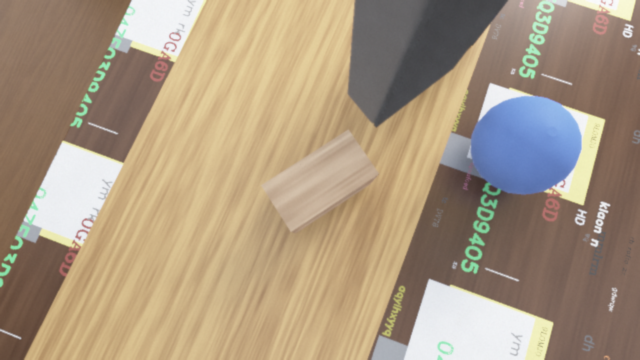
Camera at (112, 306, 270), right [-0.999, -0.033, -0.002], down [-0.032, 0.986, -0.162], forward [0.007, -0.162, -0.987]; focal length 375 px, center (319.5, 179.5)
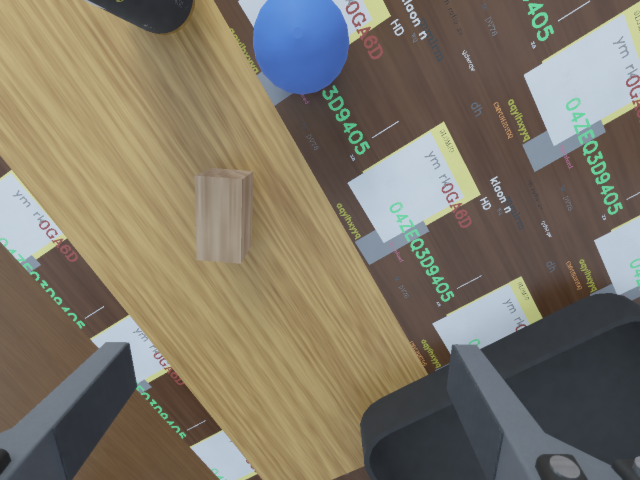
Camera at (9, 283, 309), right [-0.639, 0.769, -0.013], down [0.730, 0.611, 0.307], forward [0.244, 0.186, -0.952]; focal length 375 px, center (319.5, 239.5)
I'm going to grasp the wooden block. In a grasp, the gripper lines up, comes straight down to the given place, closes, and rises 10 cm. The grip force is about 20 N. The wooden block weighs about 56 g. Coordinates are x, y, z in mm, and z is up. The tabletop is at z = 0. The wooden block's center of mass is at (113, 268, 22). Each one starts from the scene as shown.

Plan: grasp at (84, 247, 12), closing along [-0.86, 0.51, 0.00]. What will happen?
A finger catches its edge, and pushes it aside.

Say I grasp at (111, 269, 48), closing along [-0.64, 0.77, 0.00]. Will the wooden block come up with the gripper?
No.

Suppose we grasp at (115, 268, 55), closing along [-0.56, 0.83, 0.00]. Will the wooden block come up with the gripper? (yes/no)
no

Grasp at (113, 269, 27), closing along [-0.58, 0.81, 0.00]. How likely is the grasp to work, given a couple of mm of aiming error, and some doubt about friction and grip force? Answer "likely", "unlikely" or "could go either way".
likely

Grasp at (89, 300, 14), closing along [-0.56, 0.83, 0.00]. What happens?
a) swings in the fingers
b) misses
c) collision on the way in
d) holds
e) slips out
c
